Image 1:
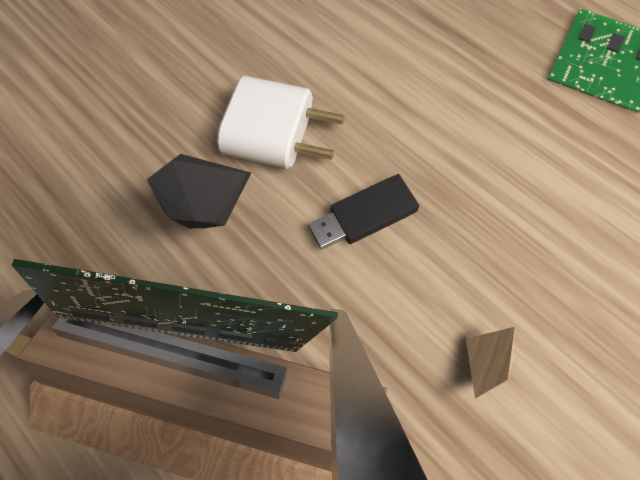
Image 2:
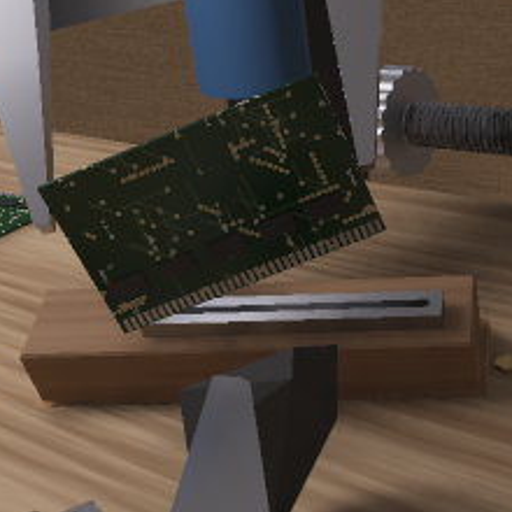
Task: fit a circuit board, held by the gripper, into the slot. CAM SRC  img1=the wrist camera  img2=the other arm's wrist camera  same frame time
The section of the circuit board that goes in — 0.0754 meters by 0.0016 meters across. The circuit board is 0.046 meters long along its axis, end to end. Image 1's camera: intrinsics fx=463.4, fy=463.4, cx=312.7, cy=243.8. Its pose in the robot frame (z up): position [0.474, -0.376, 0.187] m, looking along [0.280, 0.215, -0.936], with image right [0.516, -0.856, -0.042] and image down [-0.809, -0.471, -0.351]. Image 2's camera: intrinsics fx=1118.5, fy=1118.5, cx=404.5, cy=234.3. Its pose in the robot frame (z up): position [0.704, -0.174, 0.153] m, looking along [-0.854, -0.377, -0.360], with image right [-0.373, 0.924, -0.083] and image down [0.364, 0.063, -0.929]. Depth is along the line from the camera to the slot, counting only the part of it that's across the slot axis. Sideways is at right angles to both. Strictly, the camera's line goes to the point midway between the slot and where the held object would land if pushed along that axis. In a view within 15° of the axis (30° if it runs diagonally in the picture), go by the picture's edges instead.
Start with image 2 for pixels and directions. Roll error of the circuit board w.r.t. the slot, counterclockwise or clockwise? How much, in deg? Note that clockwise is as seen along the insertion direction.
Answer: Counterclockwise, 13°

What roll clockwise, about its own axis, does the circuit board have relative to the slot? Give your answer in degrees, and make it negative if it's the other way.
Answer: -13

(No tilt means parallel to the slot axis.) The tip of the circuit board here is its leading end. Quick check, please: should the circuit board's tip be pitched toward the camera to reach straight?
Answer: No

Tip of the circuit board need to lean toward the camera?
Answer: No
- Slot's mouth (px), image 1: [167, 347]
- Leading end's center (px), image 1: [183, 333]
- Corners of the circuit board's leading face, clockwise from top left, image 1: [65, 313], [291, 346], [291, 351], [63, 318]
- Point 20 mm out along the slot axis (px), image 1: [156, 315]
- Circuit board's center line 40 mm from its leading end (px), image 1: [186, 297]
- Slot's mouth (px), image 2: [289, 307]
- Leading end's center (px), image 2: [254, 281]
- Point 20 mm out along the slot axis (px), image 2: [274, 255]
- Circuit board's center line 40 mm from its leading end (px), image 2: [185, 152]
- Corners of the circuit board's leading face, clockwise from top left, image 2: [131, 329], [380, 230], [380, 232], [130, 332]
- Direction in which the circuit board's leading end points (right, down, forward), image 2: [0.37, 0.82, 0.43]
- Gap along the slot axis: 11 mm
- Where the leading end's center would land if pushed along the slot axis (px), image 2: [263, 310]
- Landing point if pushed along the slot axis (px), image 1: [188, 350]

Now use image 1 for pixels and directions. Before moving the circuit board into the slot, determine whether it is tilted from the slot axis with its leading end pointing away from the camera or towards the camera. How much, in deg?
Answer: Away, 21°

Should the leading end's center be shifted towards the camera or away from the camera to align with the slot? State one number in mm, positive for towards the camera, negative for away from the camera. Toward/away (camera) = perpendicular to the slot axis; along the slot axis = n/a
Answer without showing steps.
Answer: -4

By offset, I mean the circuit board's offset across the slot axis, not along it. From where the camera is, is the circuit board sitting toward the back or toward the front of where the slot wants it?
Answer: front
